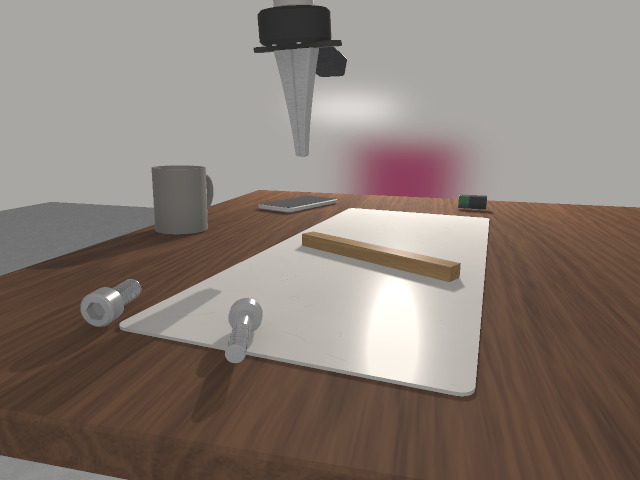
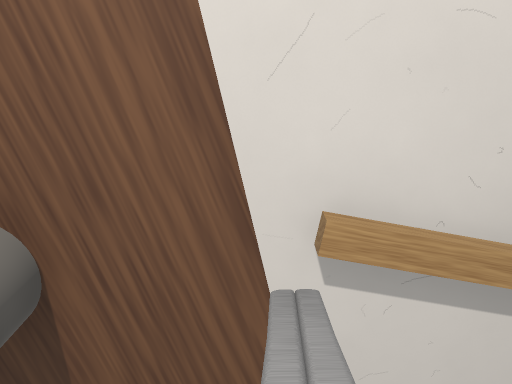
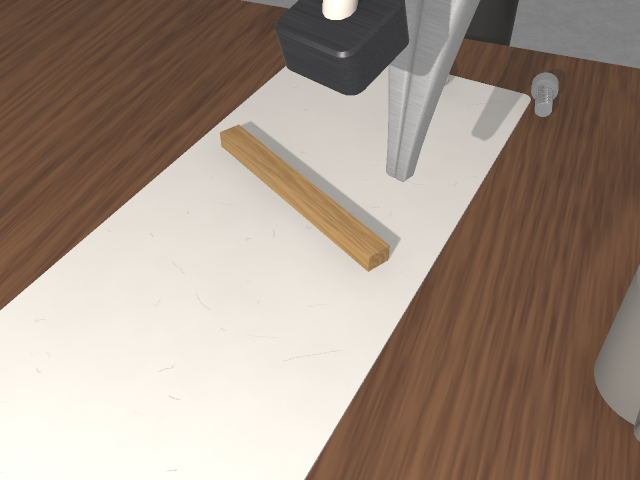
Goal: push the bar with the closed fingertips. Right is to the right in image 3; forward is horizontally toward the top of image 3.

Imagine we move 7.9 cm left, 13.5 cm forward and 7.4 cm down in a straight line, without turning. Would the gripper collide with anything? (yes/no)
no
